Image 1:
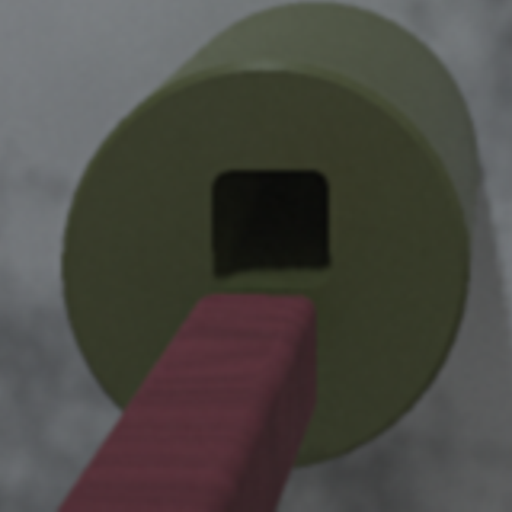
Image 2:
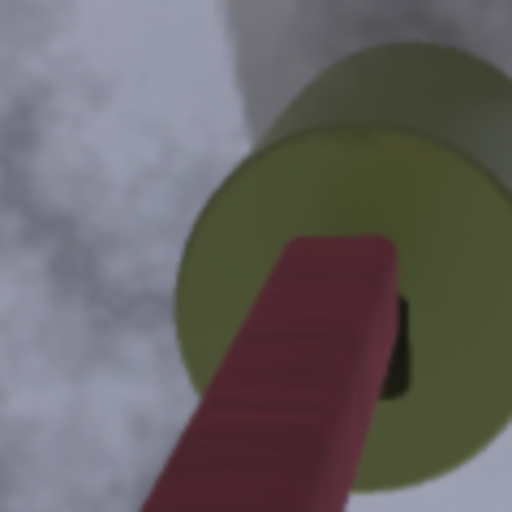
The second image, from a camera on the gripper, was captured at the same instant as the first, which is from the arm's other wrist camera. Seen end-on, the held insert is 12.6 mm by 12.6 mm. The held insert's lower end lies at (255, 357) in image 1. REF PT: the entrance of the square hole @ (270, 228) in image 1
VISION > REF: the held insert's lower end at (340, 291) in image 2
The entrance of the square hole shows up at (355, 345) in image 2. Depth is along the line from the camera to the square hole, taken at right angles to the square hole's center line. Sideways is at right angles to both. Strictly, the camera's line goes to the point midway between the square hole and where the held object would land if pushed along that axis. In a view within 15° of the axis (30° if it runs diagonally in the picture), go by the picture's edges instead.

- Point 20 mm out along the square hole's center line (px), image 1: (238, 289)
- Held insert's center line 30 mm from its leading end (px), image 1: (188, 487)
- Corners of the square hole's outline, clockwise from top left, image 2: (300, 292), (408, 290), (410, 399), (301, 400)
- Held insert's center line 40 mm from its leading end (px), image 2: (262, 482)
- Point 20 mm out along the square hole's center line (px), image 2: (321, 426)
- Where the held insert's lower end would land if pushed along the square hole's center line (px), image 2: (355, 259)
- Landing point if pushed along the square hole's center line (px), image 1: (269, 323)
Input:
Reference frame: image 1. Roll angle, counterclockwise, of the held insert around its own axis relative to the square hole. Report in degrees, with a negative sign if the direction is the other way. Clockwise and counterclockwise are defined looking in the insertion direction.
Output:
-1
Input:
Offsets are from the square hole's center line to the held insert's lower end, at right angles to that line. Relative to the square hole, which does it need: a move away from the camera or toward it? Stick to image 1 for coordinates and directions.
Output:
toward
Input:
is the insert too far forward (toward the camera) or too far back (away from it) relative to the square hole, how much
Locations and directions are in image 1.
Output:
too far back, 9 mm
